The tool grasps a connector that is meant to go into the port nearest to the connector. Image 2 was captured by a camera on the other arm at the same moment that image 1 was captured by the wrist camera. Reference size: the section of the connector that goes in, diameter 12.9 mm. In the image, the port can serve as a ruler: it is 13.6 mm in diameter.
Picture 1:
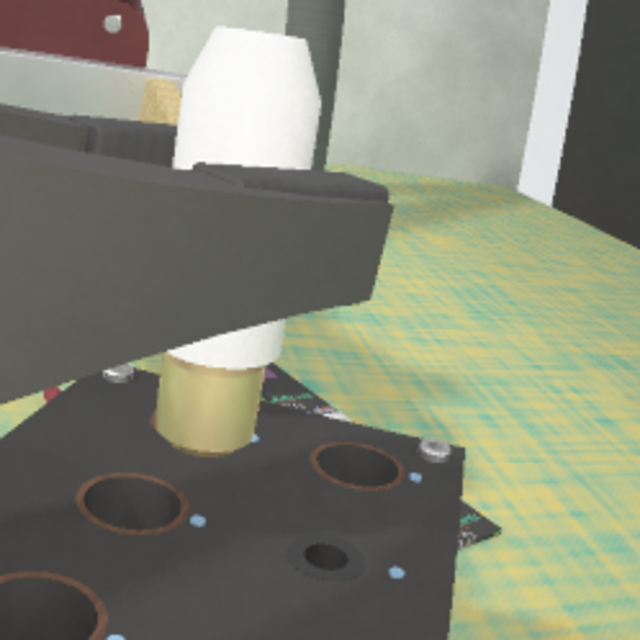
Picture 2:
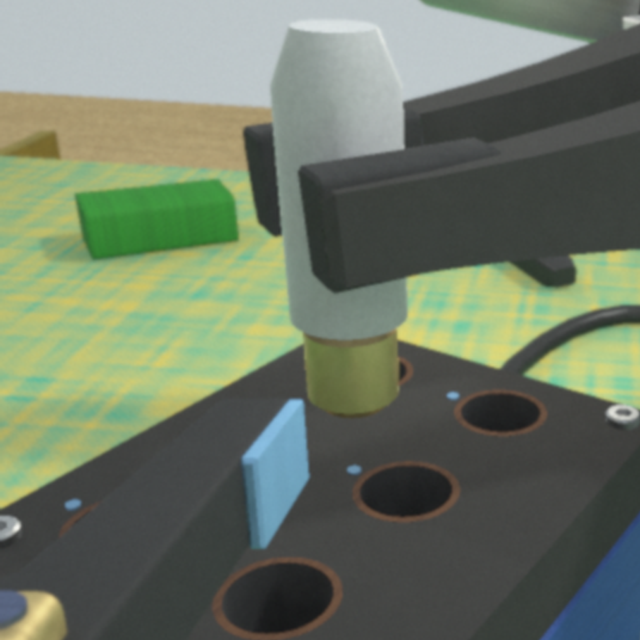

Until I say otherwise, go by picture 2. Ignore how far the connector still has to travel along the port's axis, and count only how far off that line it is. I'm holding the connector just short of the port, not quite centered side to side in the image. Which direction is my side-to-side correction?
Rightward.
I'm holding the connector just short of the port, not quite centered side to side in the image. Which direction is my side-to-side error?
Leftward.
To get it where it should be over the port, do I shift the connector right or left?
right
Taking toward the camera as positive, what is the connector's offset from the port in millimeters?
-4.8 mm
